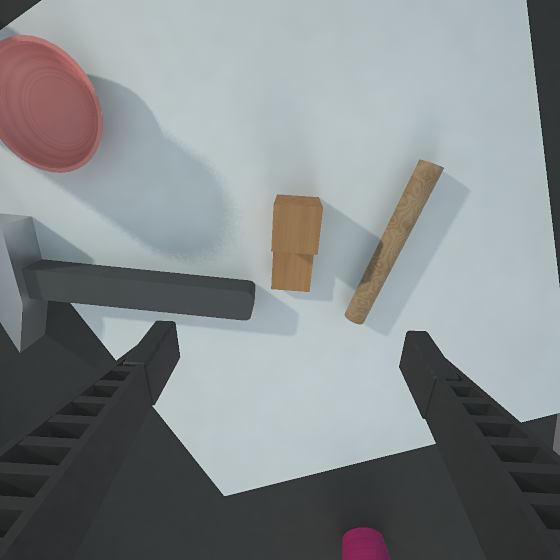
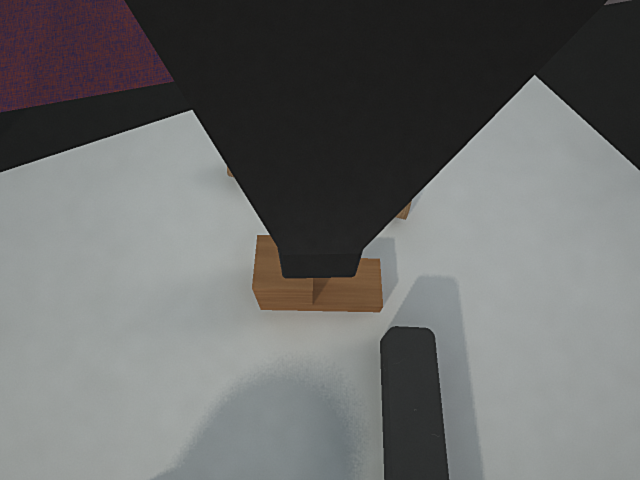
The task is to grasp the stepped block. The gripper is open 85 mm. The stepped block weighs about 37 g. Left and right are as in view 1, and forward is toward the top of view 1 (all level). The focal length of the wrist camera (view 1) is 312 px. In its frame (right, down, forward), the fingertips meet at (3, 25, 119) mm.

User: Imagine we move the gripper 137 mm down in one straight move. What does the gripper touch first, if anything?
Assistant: Nothing

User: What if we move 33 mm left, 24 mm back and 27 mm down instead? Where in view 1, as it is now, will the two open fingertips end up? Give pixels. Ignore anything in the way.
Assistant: (138, 347) and (309, 354)

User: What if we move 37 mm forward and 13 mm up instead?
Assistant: (147, 262) and (435, 272)
